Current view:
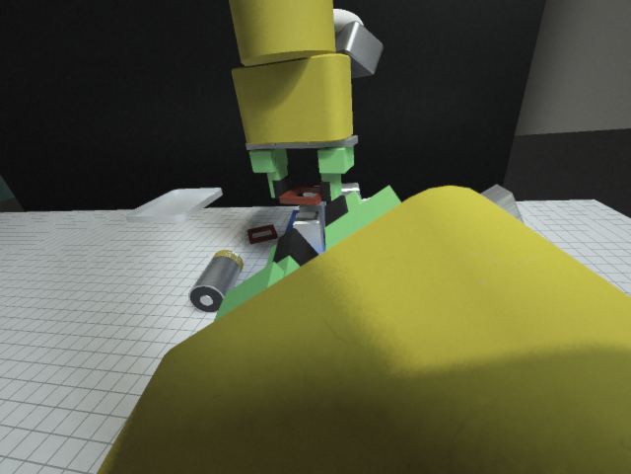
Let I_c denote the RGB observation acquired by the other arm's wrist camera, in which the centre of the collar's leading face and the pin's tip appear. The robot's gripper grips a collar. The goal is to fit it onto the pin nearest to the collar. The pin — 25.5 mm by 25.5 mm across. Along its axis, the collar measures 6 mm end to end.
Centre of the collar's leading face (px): (306, 197)
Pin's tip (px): (307, 216)
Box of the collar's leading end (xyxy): [279, 191, 332, 205]
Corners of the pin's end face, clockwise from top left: (297, 212), (318, 211), (317, 220), (295, 221)
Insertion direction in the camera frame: [0.09, 0.87, 0.48]
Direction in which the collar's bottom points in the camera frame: [0.09, 0.88, 0.46]
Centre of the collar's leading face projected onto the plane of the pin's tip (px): (309, 217)
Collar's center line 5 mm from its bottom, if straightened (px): (306, 192)
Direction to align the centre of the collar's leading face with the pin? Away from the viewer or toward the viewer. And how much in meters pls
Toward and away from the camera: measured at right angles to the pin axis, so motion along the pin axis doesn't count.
Can't tell exactly from this view: somewhere between 0.005 m toward and 0.006 m away. I'd look again from closer, or from another side.
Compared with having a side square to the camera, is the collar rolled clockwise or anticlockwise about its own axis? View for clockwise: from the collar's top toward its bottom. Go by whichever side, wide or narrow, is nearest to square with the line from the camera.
Clockwise
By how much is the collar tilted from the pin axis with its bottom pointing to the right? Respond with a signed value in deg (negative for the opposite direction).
0
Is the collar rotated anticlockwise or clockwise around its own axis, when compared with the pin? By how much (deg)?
Clockwise, 19°
